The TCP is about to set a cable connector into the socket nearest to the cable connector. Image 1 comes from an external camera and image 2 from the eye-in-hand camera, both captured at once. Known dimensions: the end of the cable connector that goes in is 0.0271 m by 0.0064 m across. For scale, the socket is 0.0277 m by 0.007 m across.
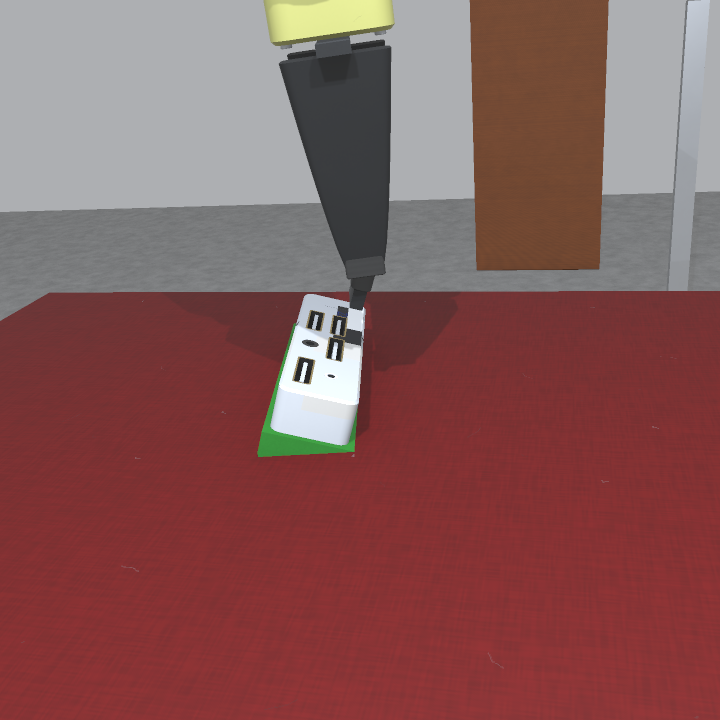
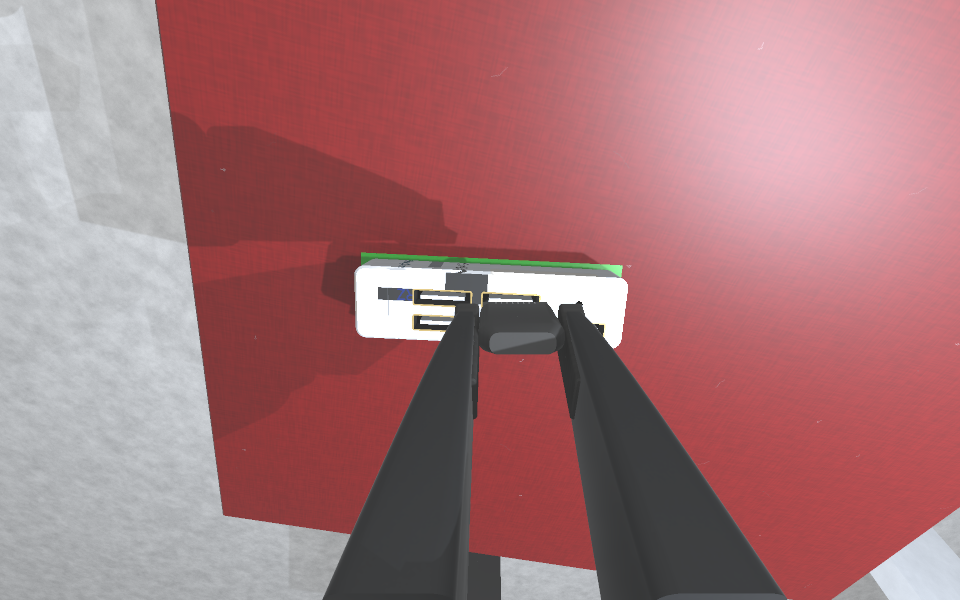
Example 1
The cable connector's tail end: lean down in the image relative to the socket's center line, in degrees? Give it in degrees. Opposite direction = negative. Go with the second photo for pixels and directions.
-1
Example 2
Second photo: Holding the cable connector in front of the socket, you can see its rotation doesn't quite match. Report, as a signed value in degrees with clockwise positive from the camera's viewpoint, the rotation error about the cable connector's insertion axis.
-3 degrees
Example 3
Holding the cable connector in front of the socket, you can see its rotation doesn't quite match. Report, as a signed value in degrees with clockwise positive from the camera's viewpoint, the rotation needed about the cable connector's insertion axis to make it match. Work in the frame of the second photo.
+3 degrees
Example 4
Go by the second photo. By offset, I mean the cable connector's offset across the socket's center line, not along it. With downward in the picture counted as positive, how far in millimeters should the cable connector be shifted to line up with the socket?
+4.1 mm
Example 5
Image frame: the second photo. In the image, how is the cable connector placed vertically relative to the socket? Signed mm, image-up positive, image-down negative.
+4.1 mm
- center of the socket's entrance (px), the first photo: (335, 349)
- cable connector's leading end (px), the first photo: (355, 300)
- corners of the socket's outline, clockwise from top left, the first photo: (330, 337), (343, 340), (340, 361), (326, 358)
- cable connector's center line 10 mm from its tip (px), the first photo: (360, 281)
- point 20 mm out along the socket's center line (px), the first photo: (343, 312)
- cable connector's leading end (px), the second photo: (514, 308)
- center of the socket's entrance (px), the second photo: (510, 301)
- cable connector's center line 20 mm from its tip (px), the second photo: (518, 322)
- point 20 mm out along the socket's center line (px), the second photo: (512, 313)
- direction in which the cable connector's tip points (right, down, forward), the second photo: [0.00, -0.21, 0.98]
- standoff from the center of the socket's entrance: 2.79 cm
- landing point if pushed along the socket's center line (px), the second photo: (511, 293)
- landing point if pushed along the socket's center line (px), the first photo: (343, 350)
